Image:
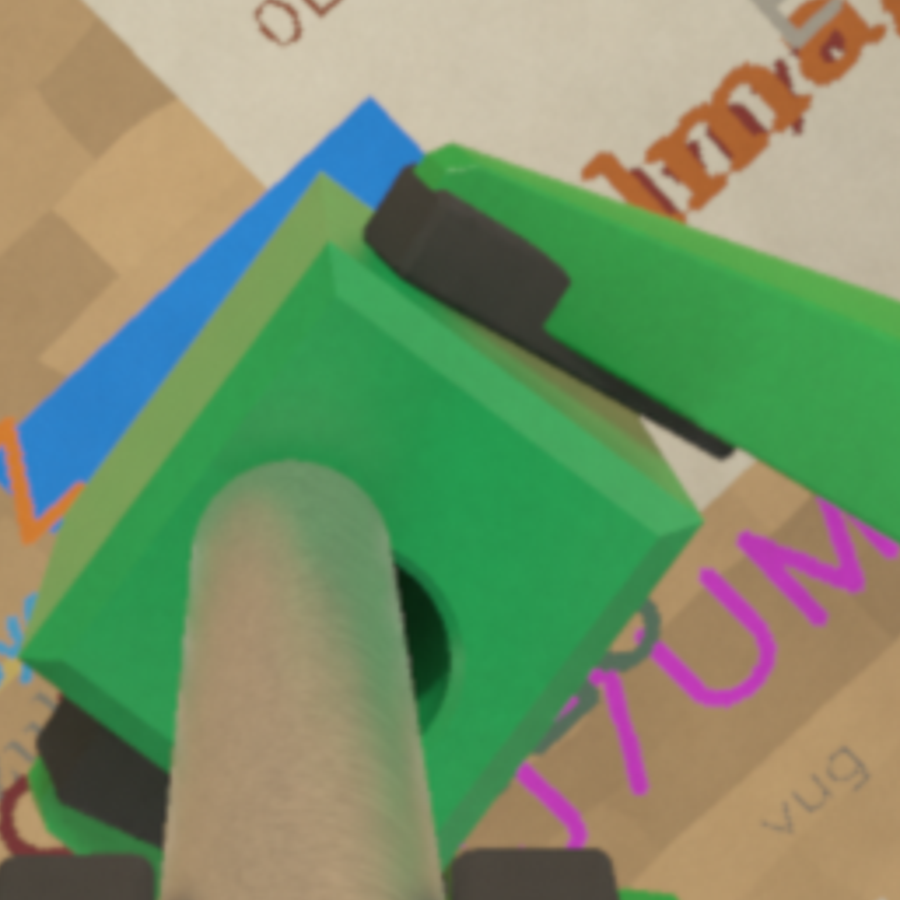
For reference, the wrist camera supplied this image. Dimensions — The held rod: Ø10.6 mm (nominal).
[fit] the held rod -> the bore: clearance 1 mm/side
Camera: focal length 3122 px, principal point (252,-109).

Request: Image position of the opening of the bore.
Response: (336,663)
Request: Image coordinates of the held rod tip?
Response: (291,556)
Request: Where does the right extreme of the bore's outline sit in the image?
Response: (451,664)
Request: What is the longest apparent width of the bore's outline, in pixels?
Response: 230 px
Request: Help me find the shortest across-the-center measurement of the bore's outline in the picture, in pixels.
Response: 227 px
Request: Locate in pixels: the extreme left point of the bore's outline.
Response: (221,663)
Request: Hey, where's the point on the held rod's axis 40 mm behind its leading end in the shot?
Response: (299,807)
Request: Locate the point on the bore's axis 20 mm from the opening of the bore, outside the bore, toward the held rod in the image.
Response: (343,772)
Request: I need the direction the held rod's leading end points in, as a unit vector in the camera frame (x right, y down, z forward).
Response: [0.00, -0.04, 1.00]
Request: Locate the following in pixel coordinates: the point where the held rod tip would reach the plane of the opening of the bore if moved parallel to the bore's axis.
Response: (291,544)
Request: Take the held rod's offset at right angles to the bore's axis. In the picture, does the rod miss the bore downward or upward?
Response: It misses upward in the picture.
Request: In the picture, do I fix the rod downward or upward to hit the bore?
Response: Fix it downward in the picture.
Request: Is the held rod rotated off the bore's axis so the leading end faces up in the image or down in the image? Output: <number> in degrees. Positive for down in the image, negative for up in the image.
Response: -1.8
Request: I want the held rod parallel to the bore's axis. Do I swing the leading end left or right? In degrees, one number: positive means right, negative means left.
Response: 0.3
